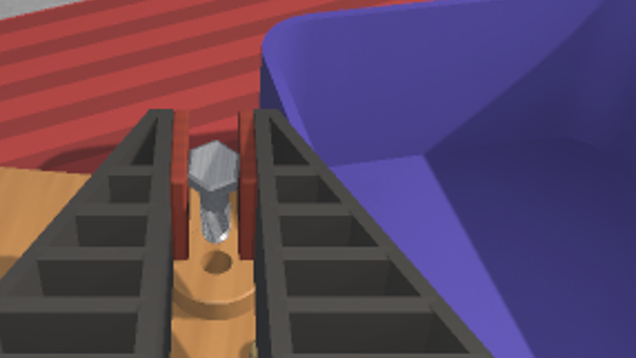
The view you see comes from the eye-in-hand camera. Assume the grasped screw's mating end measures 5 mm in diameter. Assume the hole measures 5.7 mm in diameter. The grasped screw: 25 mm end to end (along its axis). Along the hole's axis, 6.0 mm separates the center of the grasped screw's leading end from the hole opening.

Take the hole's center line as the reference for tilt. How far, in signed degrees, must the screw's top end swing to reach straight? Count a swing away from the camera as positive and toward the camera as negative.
+19.8°

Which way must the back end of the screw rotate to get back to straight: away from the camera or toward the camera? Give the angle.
Away from the camera, 19.8°

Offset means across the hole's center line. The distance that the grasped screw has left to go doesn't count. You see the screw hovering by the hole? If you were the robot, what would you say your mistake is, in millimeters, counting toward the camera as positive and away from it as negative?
-1.9 mm

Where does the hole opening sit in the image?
(216, 262)

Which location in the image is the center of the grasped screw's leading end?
(215, 231)

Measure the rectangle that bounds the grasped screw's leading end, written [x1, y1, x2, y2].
[202, 218, 229, 243]

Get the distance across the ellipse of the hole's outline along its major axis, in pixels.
32 px

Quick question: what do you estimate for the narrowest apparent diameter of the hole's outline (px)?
24 px

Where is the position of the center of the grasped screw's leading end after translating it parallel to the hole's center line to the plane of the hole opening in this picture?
(215, 254)

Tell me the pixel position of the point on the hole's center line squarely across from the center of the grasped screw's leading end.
(216, 239)

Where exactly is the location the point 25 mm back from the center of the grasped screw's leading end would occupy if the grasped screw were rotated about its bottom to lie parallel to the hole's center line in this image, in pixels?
(216, 121)
